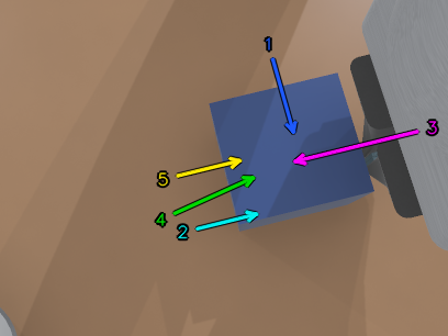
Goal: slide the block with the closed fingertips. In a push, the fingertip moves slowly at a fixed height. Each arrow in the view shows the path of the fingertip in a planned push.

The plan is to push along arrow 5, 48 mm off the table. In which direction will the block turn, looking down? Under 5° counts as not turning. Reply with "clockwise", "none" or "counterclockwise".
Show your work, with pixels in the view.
The push goes from (177, 175) to (239, 160).
In the view, it goes mostly right.
The center of mass is at (284, 158). Projected to the push's height, it's at (288, 149).
The push's line passes through the center of mass.
Pushing right, through the center of mass, slides it with almost no turn.
Answer: none
